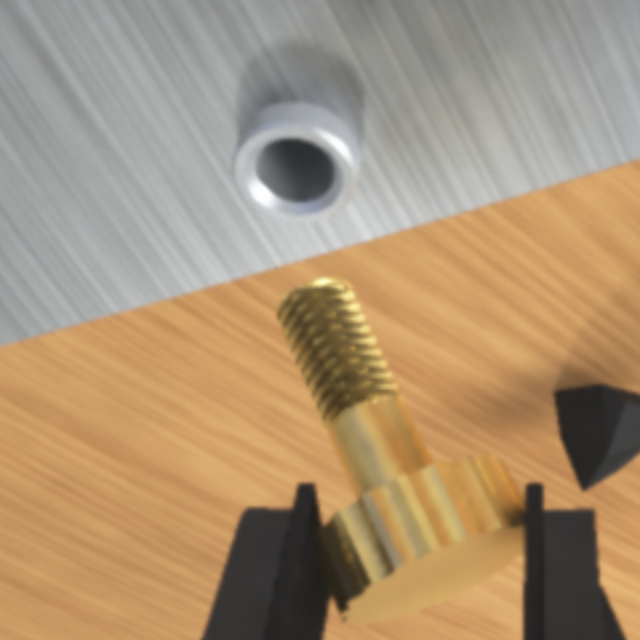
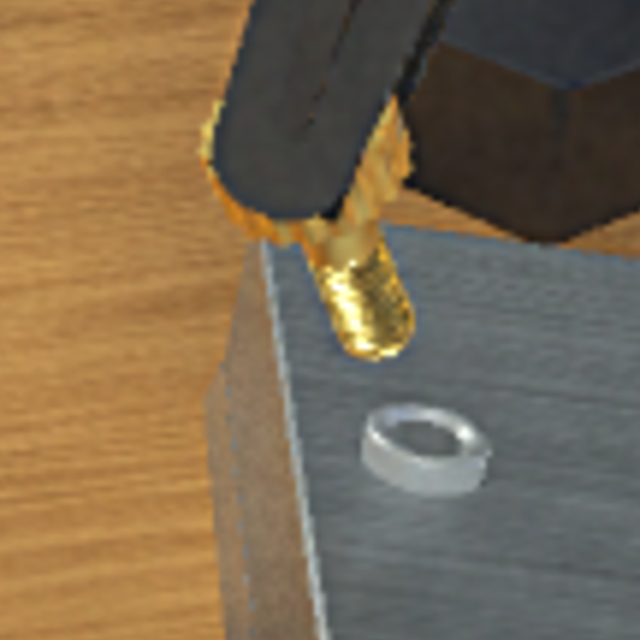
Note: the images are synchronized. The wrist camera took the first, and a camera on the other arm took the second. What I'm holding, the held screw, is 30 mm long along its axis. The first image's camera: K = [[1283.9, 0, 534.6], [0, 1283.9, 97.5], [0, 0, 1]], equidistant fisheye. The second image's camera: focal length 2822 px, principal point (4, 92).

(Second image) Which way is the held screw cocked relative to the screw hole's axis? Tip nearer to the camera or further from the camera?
Further
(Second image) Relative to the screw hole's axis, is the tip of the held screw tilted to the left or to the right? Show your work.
Tip at (378, 332)
10 mm back along its center line: (352, 266)
If it were straight, that would be at (398, 245)
The difference has a component of 39.6 px to the left
At about 10.08 px/mm, that's 39.6 / 10.08 = 3.9 mm
Its tail end leans asin(3.9 / 10) = 23° that way, so its tip points to the right
So: Right
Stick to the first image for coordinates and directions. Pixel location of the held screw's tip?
(312, 298)
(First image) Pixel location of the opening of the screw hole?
(293, 176)
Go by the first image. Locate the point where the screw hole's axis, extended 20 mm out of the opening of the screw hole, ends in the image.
(260, 314)
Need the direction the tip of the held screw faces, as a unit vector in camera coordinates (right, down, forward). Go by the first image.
[-0.44, -0.74, 0.51]
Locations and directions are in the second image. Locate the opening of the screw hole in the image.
(428, 431)
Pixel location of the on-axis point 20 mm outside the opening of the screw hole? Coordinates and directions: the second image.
(469, 259)
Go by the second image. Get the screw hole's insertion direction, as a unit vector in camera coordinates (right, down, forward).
[-0.15, 0.91, 0.38]
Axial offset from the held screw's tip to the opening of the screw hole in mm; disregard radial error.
10.5 mm
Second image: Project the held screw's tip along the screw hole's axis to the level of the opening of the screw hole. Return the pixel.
(358, 421)
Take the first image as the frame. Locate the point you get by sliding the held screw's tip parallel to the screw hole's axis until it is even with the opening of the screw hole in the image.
(325, 229)
